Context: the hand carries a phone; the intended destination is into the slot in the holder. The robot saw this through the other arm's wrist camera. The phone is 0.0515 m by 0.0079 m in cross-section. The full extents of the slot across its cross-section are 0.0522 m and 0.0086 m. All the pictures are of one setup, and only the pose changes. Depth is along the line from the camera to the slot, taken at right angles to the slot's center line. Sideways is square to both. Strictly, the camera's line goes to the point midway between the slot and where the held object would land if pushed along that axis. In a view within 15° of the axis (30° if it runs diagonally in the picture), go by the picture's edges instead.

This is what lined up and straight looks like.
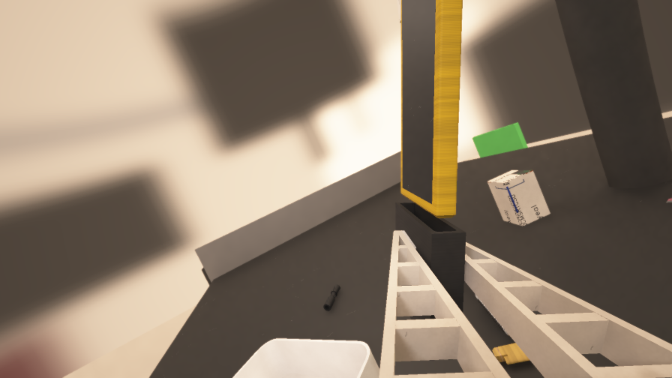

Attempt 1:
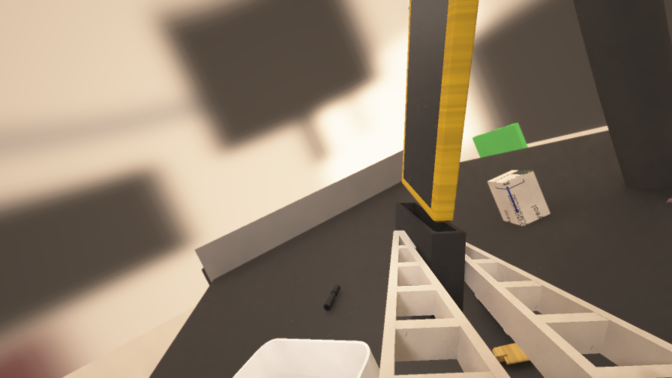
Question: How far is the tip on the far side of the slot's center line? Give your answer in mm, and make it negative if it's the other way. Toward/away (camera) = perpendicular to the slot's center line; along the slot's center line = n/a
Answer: +3.2

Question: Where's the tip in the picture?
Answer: (422, 200)

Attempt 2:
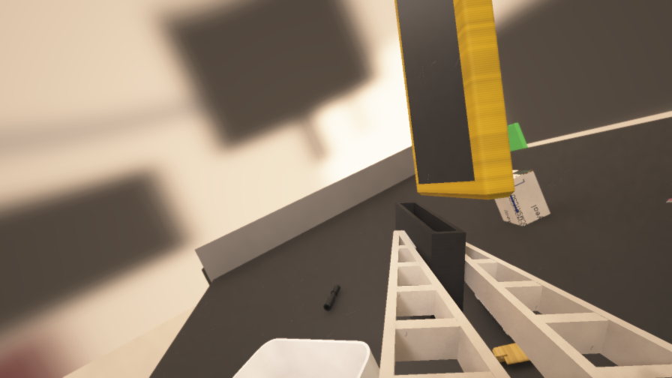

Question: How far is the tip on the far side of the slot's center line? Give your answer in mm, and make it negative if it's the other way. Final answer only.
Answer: -29.2

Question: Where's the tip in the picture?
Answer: (452, 195)

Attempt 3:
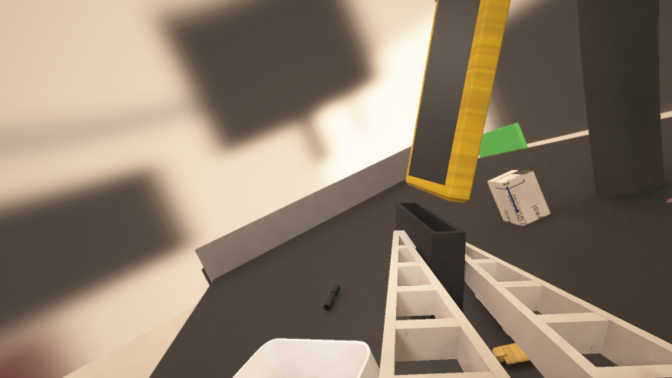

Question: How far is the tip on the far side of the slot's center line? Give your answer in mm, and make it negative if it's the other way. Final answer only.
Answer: -7.3

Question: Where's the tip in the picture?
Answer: (429, 191)

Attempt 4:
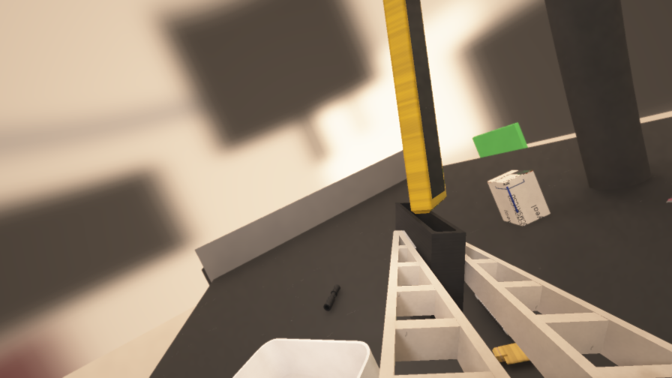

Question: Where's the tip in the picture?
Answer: (432, 205)

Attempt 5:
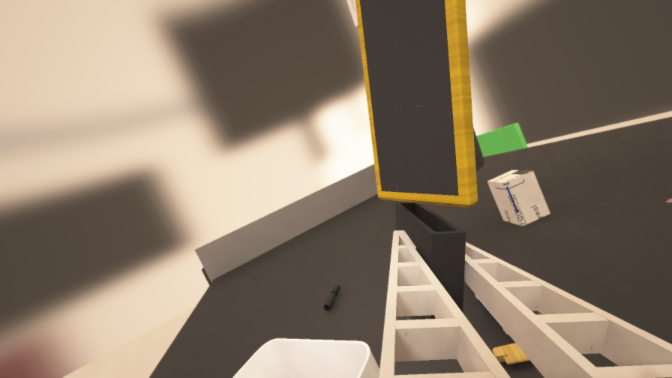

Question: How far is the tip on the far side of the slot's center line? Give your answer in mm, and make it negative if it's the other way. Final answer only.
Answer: +2.6

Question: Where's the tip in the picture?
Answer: (420, 201)

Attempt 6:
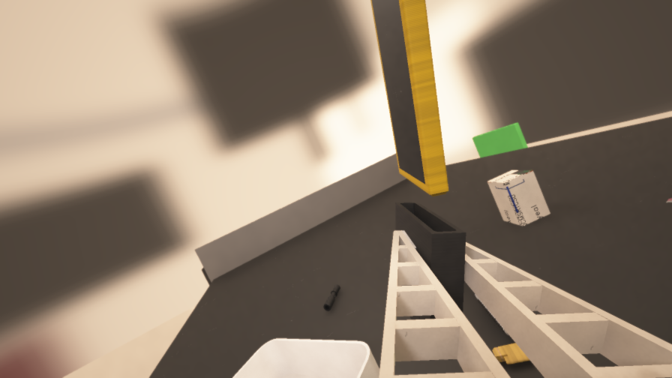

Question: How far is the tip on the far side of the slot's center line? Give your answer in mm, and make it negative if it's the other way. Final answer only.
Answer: +6.8

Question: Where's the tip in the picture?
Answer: (419, 182)

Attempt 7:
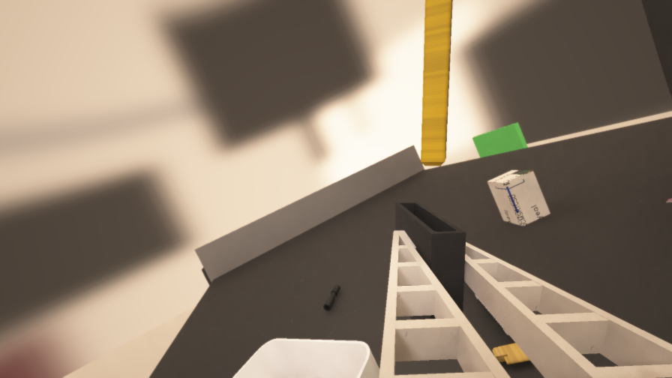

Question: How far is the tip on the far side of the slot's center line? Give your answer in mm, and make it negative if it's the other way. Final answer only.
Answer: -6.1

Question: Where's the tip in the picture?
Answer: (435, 162)
